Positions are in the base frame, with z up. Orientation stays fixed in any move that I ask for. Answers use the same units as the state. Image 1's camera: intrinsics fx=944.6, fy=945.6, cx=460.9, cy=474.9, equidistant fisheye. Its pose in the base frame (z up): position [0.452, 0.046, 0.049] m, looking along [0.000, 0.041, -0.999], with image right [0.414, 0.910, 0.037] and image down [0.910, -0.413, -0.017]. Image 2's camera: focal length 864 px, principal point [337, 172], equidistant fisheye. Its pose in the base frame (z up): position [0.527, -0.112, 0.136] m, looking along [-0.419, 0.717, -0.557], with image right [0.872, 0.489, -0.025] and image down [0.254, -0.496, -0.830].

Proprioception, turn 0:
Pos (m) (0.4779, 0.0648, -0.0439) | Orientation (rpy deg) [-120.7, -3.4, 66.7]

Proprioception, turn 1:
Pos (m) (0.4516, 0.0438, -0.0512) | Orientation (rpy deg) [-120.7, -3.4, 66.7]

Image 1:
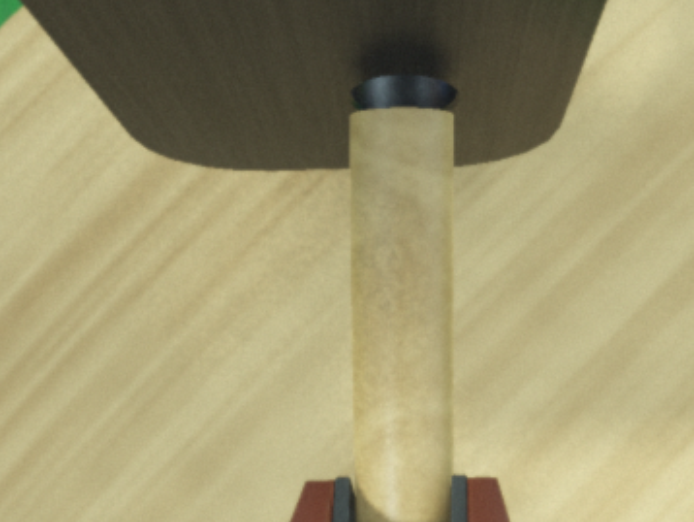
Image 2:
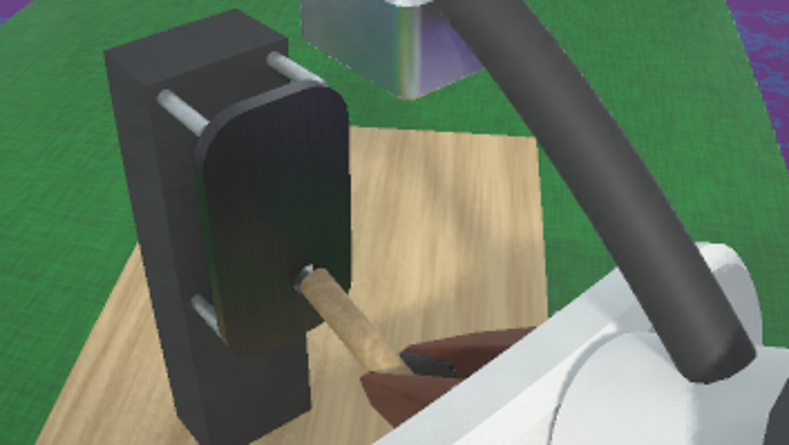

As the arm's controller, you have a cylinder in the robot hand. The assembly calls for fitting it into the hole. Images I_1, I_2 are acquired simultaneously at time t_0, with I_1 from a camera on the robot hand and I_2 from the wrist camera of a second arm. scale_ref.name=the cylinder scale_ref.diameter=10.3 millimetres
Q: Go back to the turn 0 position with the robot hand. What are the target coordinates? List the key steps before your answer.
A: Now at (0.4516, 0.0438, -0.0512)
Move by (0.0263, 0.0210, 0.0073)
x: 0.4516 + 0.0263 = 0.4779
y: 0.0438 + 0.0210 = 0.0648
z: -0.0512 + 0.0073 = -0.0439
Final answer: (0.4779, 0.0648, -0.0439)
